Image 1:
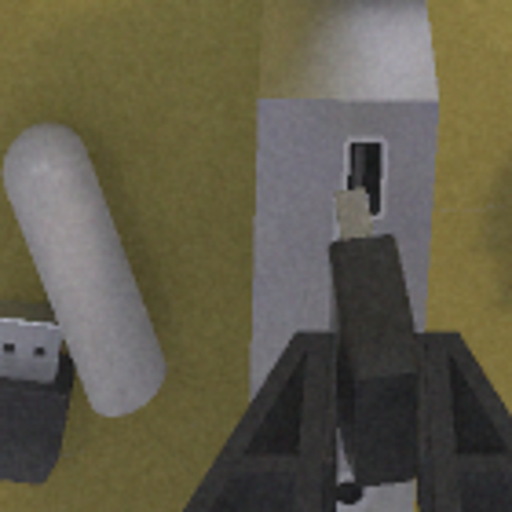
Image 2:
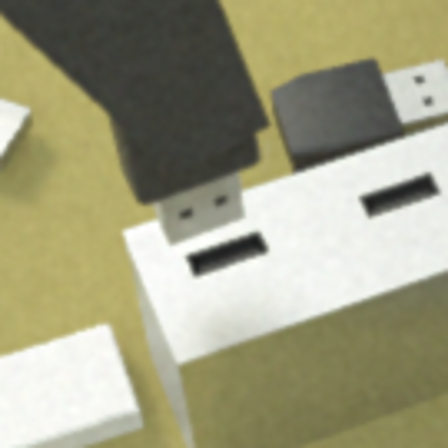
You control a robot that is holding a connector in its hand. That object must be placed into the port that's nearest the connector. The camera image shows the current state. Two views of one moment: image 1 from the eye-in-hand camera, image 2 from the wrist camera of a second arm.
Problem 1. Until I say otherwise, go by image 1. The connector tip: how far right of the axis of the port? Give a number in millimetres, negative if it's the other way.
-2.5
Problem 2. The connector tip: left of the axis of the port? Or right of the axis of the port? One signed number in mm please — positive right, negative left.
-2.5
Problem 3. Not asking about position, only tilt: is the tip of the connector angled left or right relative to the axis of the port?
left
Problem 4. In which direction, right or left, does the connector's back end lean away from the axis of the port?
right
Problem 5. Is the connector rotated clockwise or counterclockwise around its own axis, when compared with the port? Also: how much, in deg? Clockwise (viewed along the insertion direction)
counterclockwise, 3°
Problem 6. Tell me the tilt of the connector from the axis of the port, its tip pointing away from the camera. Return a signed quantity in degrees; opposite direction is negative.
0
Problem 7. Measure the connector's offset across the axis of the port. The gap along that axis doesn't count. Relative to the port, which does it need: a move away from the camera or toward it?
away
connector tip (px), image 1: (349, 226)
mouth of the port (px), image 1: (364, 178)
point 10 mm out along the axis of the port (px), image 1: (367, 230)
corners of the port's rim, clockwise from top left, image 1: (349, 142), (383, 142), (379, 215), (346, 214)
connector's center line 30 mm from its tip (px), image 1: (383, 415)
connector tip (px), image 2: (203, 223)
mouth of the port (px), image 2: (227, 254)
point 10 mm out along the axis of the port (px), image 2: (221, 215)
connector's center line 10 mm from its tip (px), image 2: (193, 176)
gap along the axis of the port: 13.2 mm
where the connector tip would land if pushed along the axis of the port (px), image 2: (212, 275)
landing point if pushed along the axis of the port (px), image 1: (346, 158)
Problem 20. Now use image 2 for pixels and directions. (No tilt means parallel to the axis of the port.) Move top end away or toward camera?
toward
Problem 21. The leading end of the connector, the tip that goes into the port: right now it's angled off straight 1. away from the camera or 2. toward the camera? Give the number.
2
